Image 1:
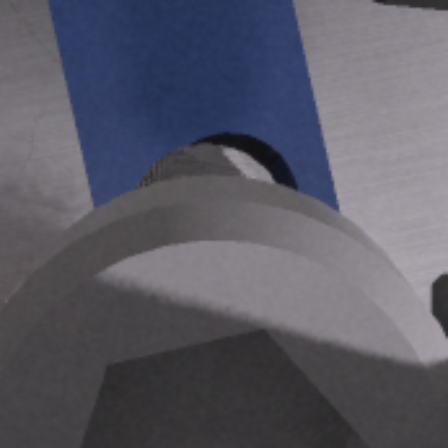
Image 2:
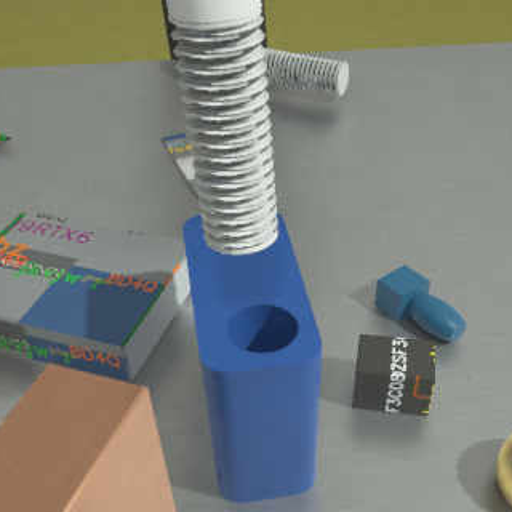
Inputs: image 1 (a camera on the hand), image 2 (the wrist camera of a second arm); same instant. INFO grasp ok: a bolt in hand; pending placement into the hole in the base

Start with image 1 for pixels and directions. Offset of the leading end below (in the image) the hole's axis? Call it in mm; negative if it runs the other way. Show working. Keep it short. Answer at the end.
Leading end at (207, 220), hole at (228, 204)
Gap along the axis ≈ 28.9 mm
Pushed straight in, it lands at (195, 179)
Its miss has a component of 26.0 px toward the top of the picture
Scale that way ≈ 6.86 px/mm
Offset = 26.0 / 6.86 = 3.8 mm
Answer: -3.8
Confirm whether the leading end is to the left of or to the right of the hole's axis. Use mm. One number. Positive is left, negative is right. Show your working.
Leading end at (207, 220), hole at (228, 204)
Gap along the axis ≈ 28.9 mm
Pushed straight in, it lands at (195, 179)
Its miss has a component of 33.1 px left
Scale that way ≈ 6.82 px/mm
Offset = 33.1 / 6.82 = 4.9 mm
Answer: 4.9
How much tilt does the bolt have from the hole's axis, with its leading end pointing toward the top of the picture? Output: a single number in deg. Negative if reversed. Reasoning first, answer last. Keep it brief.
Leading end at (207, 220)
50 mm back along its center line: (209, 296)
If it were straight, that would be at (239, 332)
The difference has a component of 36.7 px toward the top of the picture
At about 10.85 px/mm, that's 36.7 / 10.85 = 3.4 mm
Its rear end leans asin(3.4 / 50) = 4° that way, so its leading end points toward the bottom of the picture
Answer: -4
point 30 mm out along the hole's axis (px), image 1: (245, 251)
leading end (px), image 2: (241, 236)
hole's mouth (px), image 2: (262, 328)
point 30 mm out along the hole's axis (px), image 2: (258, 241)
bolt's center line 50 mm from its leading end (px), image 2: (217, 28)
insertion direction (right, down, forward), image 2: [0.00, 0.67, 0.74]
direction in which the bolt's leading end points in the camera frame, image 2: [0.05, 0.72, 0.69]
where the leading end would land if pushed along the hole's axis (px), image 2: (247, 318)
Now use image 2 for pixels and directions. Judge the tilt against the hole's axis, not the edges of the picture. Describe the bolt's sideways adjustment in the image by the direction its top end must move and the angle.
Right, 3°
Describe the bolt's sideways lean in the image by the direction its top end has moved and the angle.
Left, 3°
